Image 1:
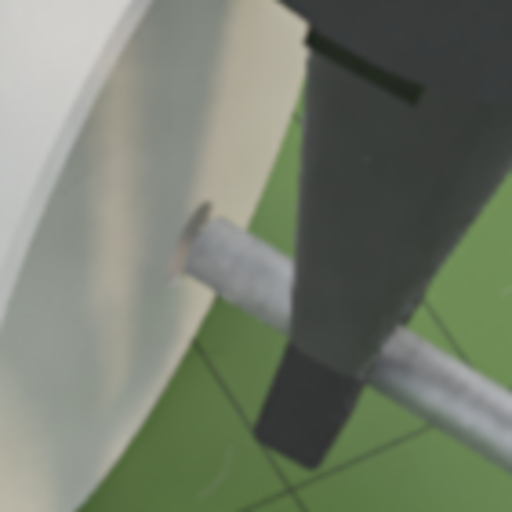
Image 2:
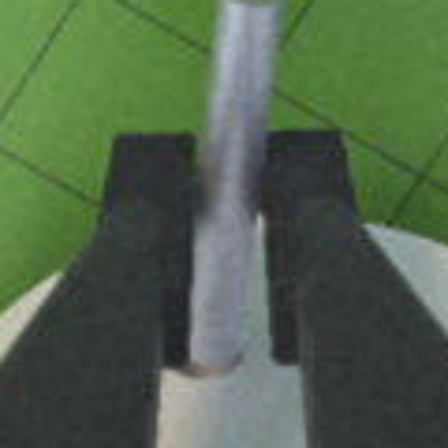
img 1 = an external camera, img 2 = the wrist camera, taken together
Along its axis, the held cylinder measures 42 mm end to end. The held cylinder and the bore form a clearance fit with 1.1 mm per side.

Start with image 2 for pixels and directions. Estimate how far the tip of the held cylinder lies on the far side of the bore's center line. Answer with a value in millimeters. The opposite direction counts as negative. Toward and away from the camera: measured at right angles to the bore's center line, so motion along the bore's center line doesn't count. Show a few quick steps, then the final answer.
Image 2: tip at x=210, y=343, bore at x=204, y=345
Image 1: tip at x=204, y=245, bore at x=189, y=244
Let g be the gap along the axis, d the offset away from image 2's camera, and s the offset to the right in image 2
s ≈ 0.7 mm
In image 2 it looks 0.2 mm out along the axis: 0.78 g + 0.62 d = 0.2
In image 1 it looks 1.4 mm out along the axis: 0.97 g + 0.2 d - 0.13 s = 1.4
Solving: g = 2.0 mm, d = -2.2 mm
Answer: -2.2
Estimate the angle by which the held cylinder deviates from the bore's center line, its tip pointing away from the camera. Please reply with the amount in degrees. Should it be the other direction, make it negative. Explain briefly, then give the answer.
Tip at x=210, y=343
30 mm back along its center line: x=239, y=93
If it were straight, that would be at x=206, y=93
The difference has a component of 0.4 px away from the camera
At about 4.88 px/mm, that's 0.4 / 4.88 = 0.1 mm
Its back end leans asin(0.1 / 30) = 0° that way
Answer: 0
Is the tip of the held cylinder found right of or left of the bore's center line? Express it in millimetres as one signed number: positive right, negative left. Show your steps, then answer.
Tip at x=210, y=343, bore at x=204, y=345
Gap along the axis ≈ 2.0 mm
Pushed straight in, it lands at x=210, y=359
Its miss has a component of 5.8 px right
Scale that way ≈ 8.8 px/mm
Offset = 5.8 / 8.8 = 0.7 mm
Answer: 0.7
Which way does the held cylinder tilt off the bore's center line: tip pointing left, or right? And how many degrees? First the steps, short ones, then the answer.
Tip at x=210, y=343
30 mm back along its center line: x=239, y=93
If it were straight, that would be at x=206, y=93
The difference has a component of 33.2 px right
At about 9.11 px/mm, that's 33.2 / 9.11 = 3.6 mm
Its back end leans asin(3.6 / 30) = 7° that way, so its tip points left
Answer: left, 7°
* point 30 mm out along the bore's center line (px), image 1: x=442, y=364
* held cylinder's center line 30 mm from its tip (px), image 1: x=441, y=391
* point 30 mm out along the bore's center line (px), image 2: x=200, y=99
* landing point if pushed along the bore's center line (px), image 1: x=187, y=237
